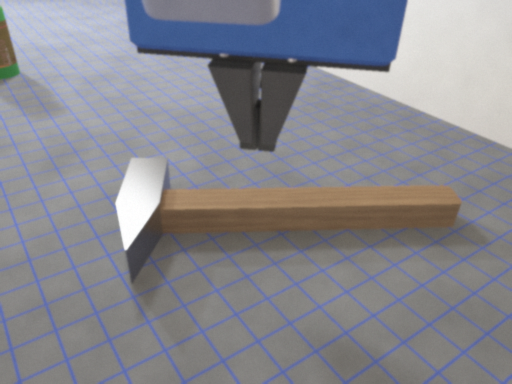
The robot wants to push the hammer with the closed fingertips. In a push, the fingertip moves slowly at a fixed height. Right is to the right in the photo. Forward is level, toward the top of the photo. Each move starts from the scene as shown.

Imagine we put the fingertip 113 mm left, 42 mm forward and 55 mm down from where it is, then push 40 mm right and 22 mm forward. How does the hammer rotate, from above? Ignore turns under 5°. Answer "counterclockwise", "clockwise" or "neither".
clockwise

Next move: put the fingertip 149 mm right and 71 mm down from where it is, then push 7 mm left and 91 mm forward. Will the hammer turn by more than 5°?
Yes.

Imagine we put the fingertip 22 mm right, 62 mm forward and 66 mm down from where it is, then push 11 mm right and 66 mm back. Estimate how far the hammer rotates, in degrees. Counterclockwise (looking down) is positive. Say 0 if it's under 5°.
-29
